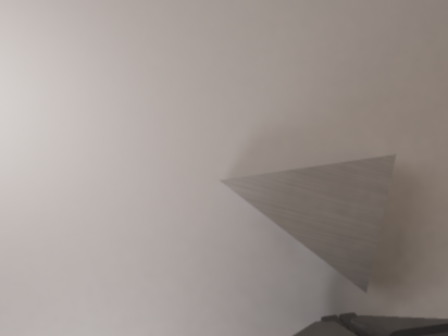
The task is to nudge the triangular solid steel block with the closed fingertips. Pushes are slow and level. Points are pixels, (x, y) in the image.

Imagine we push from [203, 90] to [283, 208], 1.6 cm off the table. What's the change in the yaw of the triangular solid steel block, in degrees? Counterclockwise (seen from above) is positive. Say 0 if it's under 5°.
32
